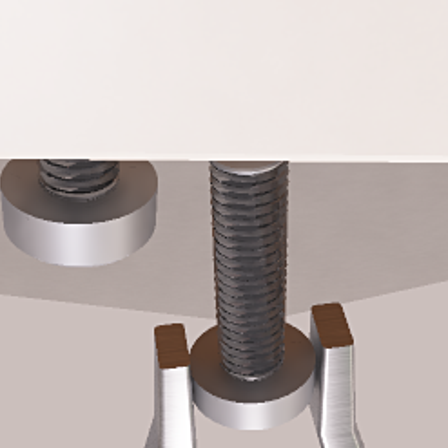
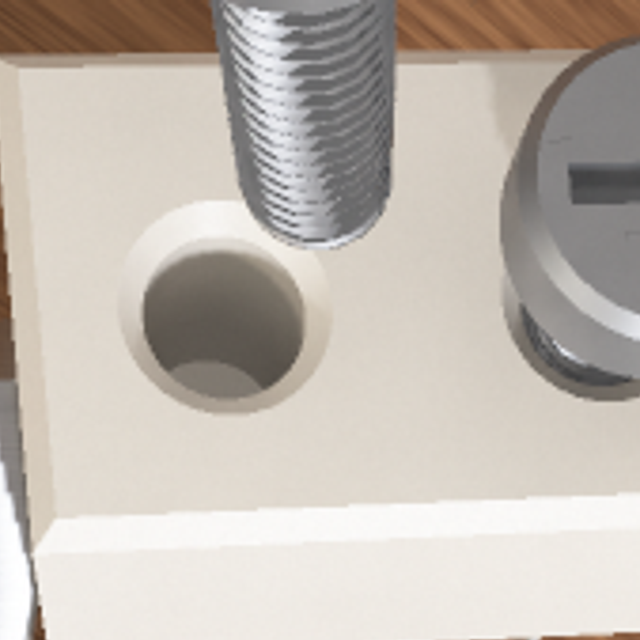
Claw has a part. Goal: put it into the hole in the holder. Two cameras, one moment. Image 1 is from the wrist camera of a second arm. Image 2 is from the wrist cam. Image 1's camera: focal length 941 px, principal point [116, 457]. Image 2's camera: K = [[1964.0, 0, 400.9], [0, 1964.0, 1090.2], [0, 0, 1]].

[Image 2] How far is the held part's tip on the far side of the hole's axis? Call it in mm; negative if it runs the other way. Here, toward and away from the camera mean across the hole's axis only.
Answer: 7.0

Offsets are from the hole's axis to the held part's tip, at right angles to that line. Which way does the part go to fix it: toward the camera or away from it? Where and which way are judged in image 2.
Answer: Toward the camera, 7.0 mm.

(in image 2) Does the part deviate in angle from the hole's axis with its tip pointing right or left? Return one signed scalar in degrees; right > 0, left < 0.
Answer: 7

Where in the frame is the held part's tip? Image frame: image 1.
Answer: [248, 148]

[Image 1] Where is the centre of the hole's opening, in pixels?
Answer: [311, 96]

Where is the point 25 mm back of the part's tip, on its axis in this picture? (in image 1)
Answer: [250, 282]

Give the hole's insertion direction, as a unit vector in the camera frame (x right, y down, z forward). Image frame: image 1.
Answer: [0.01, -0.67, -0.74]

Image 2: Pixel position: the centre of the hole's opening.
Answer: [225, 307]

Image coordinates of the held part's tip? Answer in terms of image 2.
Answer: [315, 177]

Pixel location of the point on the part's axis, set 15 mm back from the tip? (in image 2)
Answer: [308, 72]

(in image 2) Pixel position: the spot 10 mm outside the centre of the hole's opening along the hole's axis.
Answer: [232, 255]

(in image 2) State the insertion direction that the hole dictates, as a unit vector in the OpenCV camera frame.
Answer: [-0.14, 0.00, 0.99]

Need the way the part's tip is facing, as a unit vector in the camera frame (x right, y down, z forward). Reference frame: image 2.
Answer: [-0.01, 0.01, 1.00]

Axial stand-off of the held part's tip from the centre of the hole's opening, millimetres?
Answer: 10.8 mm

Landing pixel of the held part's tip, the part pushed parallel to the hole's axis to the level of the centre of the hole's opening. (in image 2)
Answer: [302, 238]

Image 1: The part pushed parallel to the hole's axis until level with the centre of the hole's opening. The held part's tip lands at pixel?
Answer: [257, 77]

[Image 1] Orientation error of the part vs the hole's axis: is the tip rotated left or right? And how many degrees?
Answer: 7 degrees left
